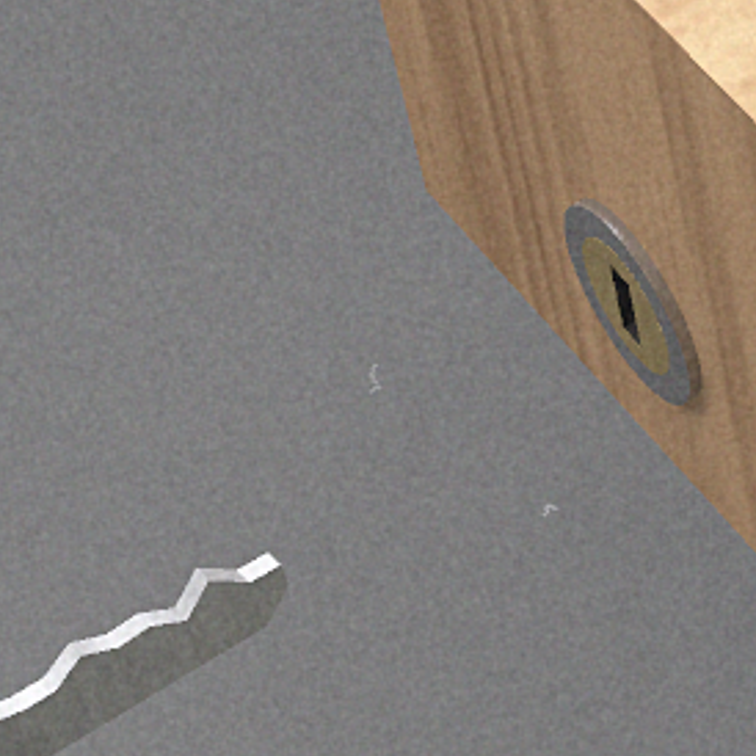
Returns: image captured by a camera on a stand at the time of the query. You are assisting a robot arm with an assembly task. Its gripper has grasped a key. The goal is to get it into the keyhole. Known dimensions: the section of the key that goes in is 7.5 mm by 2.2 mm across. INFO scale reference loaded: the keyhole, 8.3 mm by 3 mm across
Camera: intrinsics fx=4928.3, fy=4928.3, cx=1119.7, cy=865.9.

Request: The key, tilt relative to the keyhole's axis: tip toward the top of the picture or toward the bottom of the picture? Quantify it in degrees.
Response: 1 deg up
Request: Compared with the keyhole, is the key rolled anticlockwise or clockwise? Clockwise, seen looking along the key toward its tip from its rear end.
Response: anticlockwise
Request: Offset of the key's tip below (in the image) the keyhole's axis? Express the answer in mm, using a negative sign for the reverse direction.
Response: 4.7
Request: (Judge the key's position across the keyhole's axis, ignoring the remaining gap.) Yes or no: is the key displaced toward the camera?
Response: Yes
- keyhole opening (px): (626, 306)
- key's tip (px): (278, 568)
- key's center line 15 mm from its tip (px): (125, 660)
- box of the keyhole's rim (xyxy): [610, 263, 642, 347]
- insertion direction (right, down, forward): [0.81, -0.51, 0.30]
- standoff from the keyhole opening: 39.1 mm
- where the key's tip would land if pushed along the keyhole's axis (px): (665, 346)
